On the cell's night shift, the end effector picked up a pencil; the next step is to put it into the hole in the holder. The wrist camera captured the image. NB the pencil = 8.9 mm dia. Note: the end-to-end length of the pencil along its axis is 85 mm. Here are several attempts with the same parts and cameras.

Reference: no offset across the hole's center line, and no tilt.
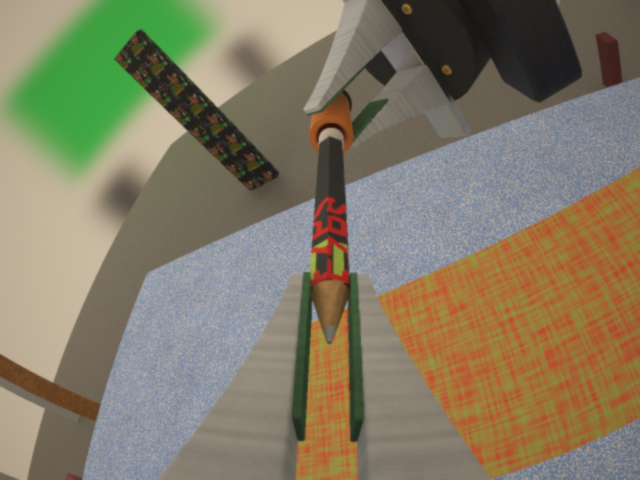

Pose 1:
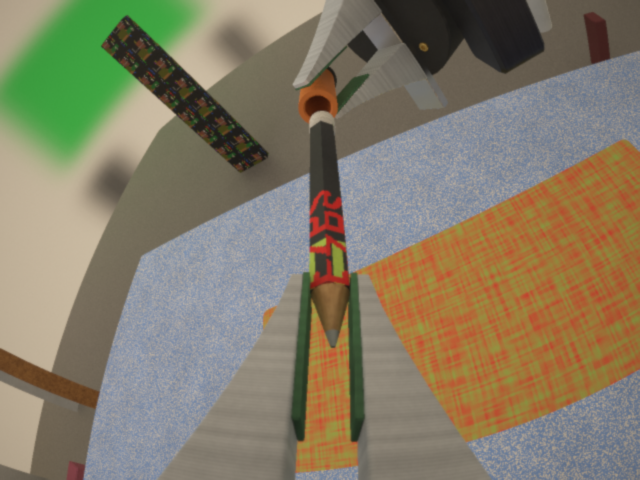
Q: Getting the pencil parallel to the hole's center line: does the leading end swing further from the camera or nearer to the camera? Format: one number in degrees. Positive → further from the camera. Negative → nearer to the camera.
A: 2

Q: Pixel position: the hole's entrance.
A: (318, 108)

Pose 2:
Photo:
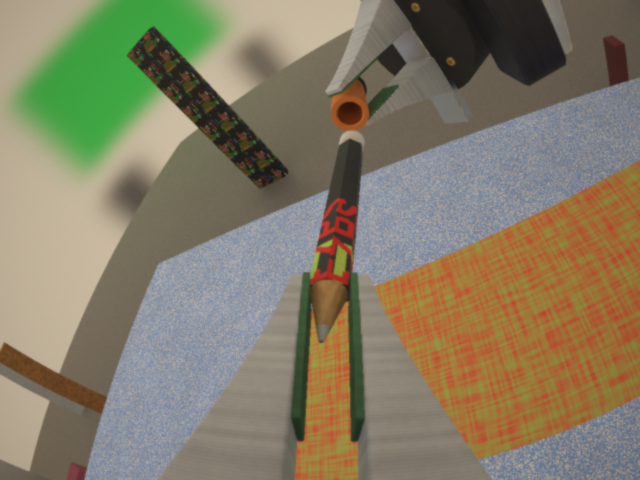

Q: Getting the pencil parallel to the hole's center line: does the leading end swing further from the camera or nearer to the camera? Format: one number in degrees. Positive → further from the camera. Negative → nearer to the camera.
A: -1

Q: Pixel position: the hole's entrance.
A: (350, 114)

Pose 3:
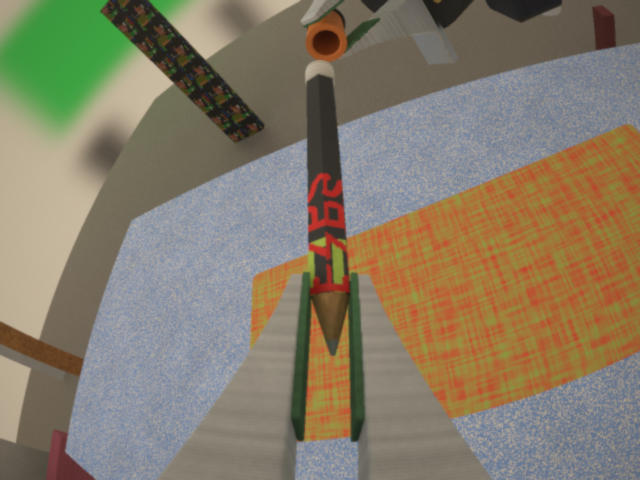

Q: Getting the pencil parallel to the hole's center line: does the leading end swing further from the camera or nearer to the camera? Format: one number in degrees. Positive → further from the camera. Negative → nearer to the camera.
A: 15

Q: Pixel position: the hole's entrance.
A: (326, 43)

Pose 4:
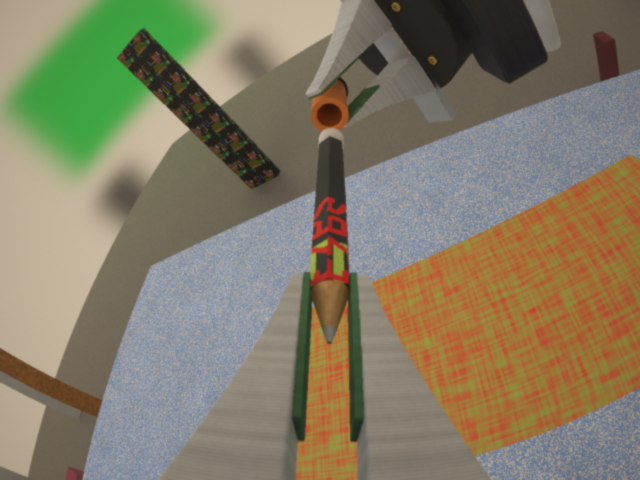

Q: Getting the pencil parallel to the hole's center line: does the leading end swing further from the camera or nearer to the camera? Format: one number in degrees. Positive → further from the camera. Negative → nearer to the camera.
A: 0

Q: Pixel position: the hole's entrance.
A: (329, 115)

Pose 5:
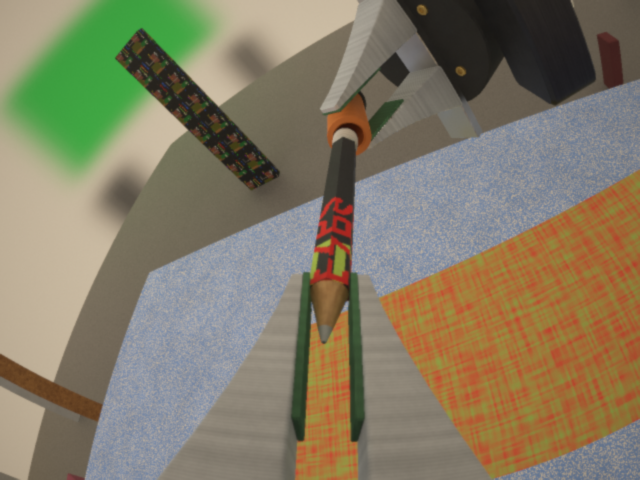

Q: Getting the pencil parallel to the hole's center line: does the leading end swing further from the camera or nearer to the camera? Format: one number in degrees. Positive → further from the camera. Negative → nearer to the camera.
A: -1

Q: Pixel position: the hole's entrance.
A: (349, 137)

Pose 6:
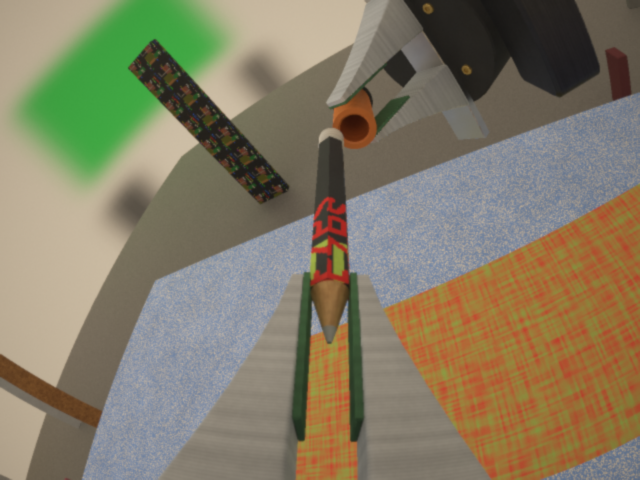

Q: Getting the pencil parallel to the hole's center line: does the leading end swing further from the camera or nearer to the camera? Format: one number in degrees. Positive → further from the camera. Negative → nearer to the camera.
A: 3

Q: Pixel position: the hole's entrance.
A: (354, 128)

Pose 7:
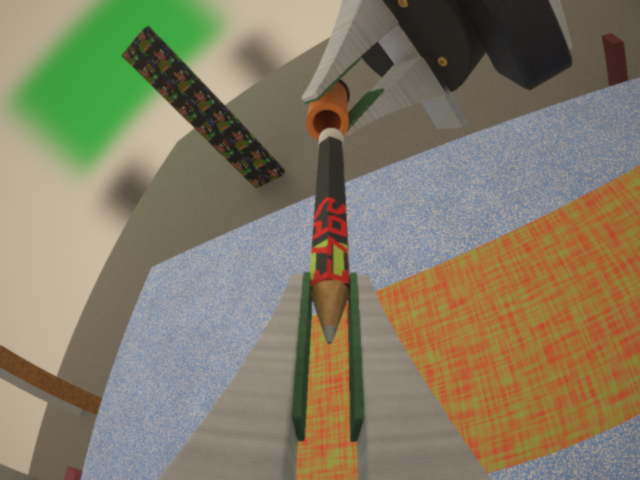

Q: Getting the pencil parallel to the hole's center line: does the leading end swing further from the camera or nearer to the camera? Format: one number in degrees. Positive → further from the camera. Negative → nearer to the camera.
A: 0

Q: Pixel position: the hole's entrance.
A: (327, 123)
